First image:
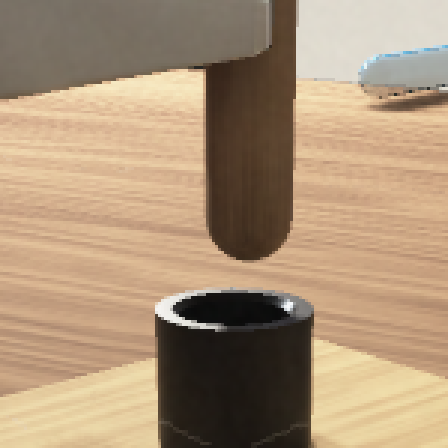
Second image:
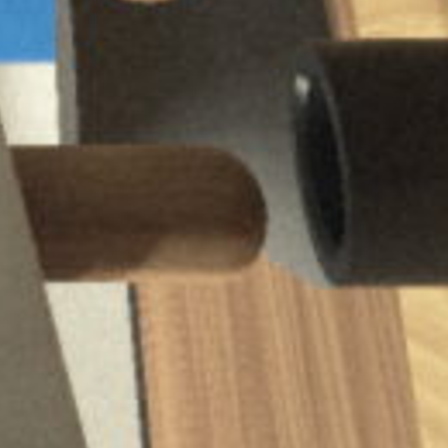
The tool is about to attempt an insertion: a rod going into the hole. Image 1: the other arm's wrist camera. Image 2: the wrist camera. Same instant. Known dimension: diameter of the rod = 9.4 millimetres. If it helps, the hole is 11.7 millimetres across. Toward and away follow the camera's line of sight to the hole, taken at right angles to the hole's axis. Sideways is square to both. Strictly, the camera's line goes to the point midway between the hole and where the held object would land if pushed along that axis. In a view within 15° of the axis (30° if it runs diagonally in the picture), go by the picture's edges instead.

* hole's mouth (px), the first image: (234, 307)
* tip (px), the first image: (248, 259)
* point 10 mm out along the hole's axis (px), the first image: (233, 212)
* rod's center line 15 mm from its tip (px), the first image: (249, 115)
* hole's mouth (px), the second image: (317, 157)
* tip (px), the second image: (265, 211)
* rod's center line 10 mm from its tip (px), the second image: (144, 211)
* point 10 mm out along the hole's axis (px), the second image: (193, 159)
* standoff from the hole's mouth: 3.5 mm
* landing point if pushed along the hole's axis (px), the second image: (307, 210)
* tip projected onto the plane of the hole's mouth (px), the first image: (248, 291)
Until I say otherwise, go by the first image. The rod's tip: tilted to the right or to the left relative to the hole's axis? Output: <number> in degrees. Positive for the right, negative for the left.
-1
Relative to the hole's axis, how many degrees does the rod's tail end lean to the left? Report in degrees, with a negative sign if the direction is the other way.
-1
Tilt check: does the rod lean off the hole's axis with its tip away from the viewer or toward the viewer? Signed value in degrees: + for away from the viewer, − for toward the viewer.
0
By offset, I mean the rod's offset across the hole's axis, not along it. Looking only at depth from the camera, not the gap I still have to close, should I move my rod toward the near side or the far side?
Toward the near side.
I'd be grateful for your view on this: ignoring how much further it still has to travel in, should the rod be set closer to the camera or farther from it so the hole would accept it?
closer
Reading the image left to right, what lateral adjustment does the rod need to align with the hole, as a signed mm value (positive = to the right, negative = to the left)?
-1.5 mm
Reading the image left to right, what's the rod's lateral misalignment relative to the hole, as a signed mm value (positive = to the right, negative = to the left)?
+1.5 mm
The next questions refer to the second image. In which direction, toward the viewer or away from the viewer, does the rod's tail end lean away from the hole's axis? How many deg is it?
away, 1°
